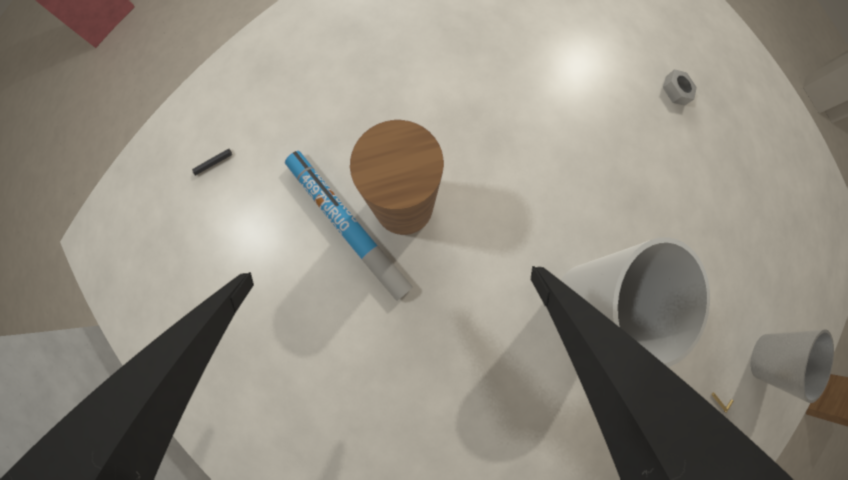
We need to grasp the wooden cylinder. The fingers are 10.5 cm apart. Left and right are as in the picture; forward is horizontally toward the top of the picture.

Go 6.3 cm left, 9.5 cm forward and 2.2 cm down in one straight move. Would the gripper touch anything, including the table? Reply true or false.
false
